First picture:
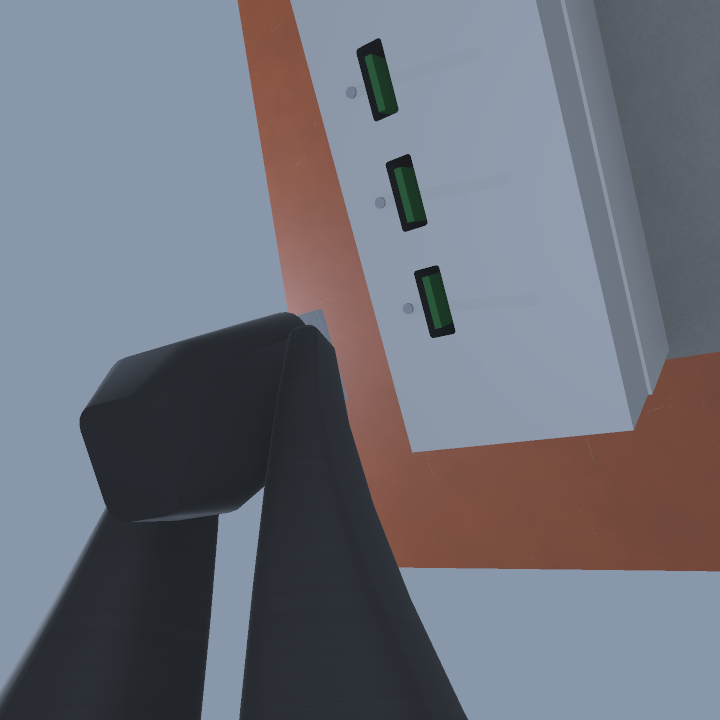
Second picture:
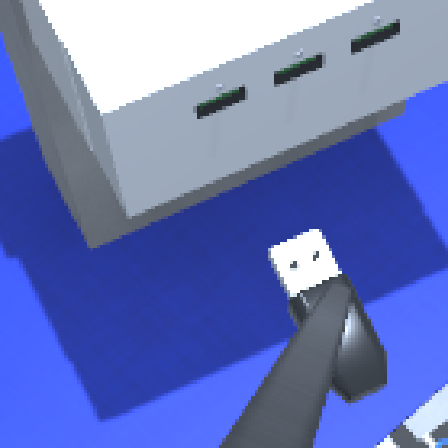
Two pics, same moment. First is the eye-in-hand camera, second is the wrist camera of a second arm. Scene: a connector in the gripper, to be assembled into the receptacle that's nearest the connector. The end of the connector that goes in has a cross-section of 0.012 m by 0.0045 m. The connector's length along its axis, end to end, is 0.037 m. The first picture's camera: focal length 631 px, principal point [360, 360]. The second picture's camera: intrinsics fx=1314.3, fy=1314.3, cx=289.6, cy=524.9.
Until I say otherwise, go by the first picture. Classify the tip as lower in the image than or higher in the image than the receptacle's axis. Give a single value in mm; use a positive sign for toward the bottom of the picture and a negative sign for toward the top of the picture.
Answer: +1.3
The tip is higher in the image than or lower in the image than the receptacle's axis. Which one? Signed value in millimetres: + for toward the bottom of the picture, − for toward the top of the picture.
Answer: +1.3
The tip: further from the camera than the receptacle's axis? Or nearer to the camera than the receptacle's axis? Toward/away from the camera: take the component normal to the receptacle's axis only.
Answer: nearer
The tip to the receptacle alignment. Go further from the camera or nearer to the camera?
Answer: further
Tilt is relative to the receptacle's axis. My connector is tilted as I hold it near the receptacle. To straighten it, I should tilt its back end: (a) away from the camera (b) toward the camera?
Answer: a
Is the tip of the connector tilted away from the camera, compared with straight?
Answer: Yes
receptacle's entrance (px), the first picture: [434, 302]
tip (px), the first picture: [319, 358]
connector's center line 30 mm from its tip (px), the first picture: [186, 429]
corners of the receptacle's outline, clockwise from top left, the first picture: [413, 271], [438, 264], [456, 333], [430, 338]
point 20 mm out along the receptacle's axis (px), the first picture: [382, 322]
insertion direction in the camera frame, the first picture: [0.49, -0.23, 0.84]
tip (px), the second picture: [292, 241]
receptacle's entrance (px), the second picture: [221, 102]
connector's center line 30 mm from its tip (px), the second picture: [352, 363]
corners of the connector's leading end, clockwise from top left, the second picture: [268, 248], [318, 226], [316, 234], [267, 255]
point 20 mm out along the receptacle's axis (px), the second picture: [259, 169]
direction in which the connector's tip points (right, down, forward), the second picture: [-0.43, -0.90, 0.10]
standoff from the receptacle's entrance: 39.2 mm
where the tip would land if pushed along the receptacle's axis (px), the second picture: [216, 106]
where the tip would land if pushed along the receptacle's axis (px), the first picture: [440, 307]
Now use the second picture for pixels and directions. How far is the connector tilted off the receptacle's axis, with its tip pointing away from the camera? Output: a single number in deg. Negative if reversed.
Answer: -12
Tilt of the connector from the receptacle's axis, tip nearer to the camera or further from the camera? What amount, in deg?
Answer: nearer, 12°
